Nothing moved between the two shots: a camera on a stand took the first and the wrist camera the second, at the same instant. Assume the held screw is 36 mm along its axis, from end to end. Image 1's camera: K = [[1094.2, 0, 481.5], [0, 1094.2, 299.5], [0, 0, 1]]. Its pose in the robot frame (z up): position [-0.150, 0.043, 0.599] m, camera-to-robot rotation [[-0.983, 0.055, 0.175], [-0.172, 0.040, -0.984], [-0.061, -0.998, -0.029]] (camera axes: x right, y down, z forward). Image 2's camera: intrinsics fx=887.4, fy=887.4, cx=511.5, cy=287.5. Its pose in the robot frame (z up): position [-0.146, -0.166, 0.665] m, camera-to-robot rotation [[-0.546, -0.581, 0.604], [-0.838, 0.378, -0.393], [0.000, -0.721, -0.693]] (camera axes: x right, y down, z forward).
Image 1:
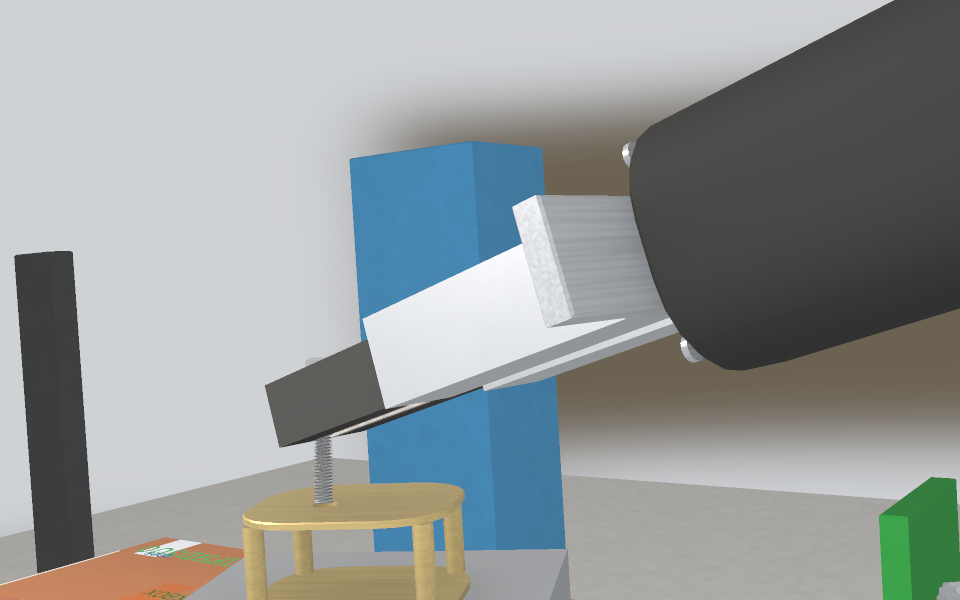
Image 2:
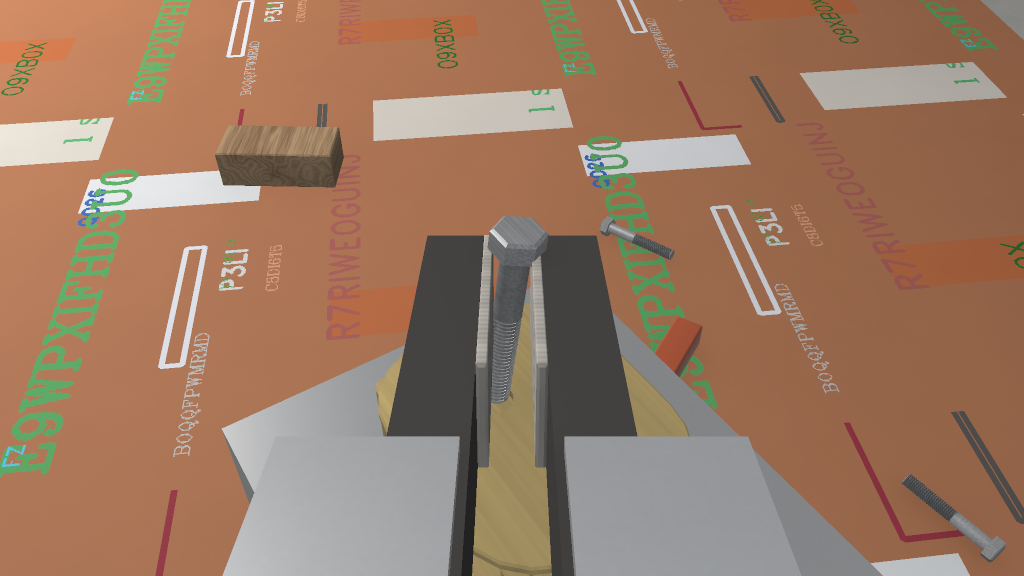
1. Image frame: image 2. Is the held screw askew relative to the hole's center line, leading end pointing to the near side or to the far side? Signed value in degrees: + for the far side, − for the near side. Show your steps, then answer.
If it were straight, the held screw would be seen about 39° from end-on
It's seen about 43° from end-on
Its tail end leans 43 - 39 = 4° to the far side, so its leading end points to the near side
Answer: -4

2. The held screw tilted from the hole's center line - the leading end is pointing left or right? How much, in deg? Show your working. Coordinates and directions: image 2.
Leading end at [495, 393]
30 mm back along its center line: [514, 262]
If it were straight, that would be at [492, 268]
The difference has a component of 22.2 px right
At about 6.51 px/mm, that's 22.2 / 6.51 = 3.4 mm
Its tail end leans asin(3.4 / 30) = 7° that way, so its leading end points left
Answer: Left, 7°
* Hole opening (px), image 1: [325, 504]
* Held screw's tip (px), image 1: [323, 502]
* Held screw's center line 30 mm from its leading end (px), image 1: [322, 382]
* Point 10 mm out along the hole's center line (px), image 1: [323, 464]
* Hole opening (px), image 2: [495, 398]
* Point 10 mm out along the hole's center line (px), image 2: [494, 360]
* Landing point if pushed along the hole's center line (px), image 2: [495, 395]
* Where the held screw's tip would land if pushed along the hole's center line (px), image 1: [323, 504]

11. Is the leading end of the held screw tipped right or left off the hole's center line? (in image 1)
Left

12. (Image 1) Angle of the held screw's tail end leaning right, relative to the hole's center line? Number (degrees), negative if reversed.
3
